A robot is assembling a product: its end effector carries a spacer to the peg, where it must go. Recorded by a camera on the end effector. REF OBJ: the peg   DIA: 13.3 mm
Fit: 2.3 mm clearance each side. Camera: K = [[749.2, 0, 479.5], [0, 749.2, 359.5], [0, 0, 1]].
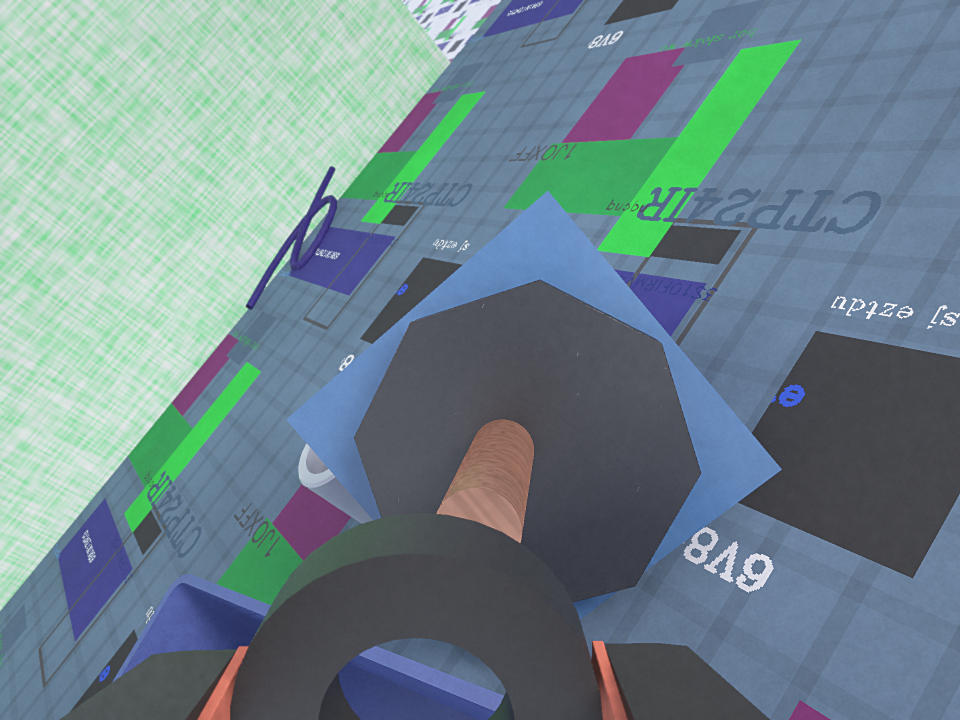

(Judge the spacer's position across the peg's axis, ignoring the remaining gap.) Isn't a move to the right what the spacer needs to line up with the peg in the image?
Yes

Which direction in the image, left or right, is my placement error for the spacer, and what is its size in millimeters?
Left, 1.0 mm

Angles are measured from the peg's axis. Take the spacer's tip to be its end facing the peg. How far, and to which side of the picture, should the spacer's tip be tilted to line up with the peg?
7° to the right

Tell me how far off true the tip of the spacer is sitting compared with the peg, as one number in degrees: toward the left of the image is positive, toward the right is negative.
7°

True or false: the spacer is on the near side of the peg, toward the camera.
False

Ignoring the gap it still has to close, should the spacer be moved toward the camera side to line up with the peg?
Yes
